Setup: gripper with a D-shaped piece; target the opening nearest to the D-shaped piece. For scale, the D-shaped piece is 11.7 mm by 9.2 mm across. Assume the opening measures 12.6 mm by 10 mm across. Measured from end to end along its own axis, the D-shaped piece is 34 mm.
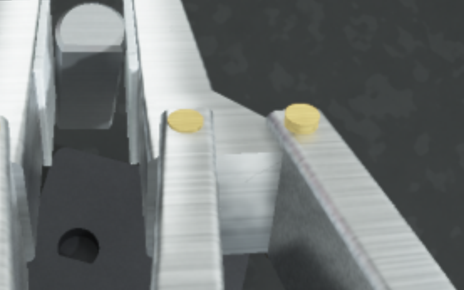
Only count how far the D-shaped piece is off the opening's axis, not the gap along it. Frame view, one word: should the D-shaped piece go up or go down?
down
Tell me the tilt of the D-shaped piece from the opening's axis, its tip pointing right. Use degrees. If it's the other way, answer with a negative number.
-2
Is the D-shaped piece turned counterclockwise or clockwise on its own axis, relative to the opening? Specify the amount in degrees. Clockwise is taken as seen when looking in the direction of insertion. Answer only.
counterclockwise, 17 degrees
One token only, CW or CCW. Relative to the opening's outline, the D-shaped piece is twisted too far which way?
CCW
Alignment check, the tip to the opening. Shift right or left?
left
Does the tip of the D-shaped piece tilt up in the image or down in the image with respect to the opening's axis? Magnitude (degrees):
up, 1 degree
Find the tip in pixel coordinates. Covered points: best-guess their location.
(83, 115)
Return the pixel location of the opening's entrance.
(78, 247)
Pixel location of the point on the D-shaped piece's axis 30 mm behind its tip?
(91, 41)
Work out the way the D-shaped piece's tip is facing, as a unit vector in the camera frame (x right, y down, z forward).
[-0.05, 0.45, 0.89]
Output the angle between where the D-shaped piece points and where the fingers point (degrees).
60 degrees
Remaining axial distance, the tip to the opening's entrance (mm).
Hard to tell when looking along the axis: probably 66 to 89 mm. A side view would settle it.
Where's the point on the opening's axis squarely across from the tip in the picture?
(76, 140)
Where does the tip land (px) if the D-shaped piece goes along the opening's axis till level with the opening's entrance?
(83, 230)
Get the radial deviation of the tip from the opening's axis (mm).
6 mm
